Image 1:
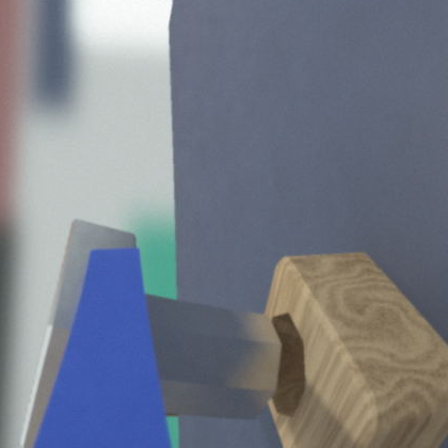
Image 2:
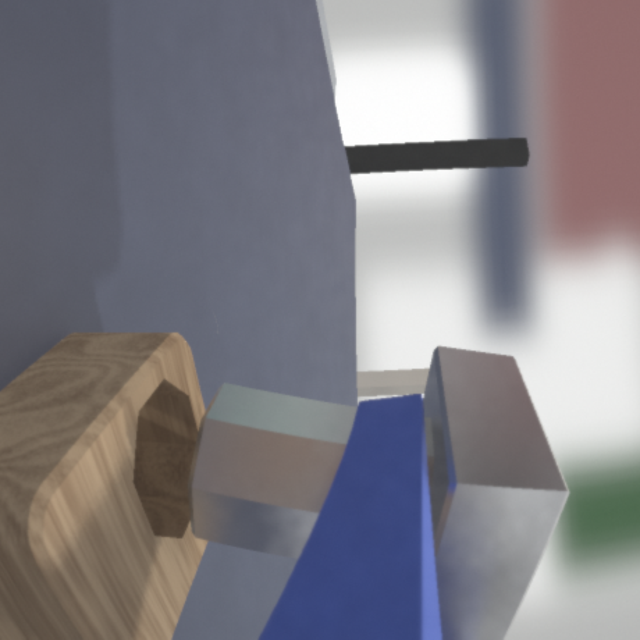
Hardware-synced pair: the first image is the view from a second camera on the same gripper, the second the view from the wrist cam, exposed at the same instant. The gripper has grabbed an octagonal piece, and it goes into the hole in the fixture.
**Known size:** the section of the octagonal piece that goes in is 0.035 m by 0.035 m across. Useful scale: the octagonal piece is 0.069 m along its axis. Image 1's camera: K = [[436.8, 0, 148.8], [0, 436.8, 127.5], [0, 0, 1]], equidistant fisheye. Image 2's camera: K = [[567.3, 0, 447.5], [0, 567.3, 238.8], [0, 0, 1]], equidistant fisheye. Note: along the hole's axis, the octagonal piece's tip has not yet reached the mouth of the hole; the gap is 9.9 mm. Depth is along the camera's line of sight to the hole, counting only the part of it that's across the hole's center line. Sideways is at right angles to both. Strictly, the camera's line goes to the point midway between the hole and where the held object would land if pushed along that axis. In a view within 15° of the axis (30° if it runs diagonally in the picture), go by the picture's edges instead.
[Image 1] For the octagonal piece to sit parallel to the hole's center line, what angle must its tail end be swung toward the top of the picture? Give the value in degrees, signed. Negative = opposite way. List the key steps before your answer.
Tip at (255, 367)
50 mm back along its center line: (106, 345)
If it were straight, that would be at (101, 371)
The difference has a component of 25.5 px toward the top of the picture
At about 3.1 px/mm, that's 25.5 / 3.1 = 8.2 mm
Its tail end leans asin(8.2 / 50) = 9° that way, so its tip points toward the bottom of the picture
So: -9
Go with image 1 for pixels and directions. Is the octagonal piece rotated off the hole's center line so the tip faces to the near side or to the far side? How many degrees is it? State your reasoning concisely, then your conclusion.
If it were straight, the octagonal piece would be seen about 72° from end-on
It's seen about 63° from end-on
Its tail end leans 72 - 63 = 9° to the near side, so its tip points to the far side
So: Far side, 9 degrees
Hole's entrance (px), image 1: (283, 365)
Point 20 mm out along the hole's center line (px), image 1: (225, 369)
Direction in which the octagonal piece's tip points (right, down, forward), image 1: [0.96, 0.27, 0.12]
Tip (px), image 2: (210, 462)
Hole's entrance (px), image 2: (171, 461)
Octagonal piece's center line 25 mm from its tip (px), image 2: (318, 483)
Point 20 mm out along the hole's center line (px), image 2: (252, 464)
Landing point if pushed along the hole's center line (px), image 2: (171, 460)
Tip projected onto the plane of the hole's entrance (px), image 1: (282, 364)
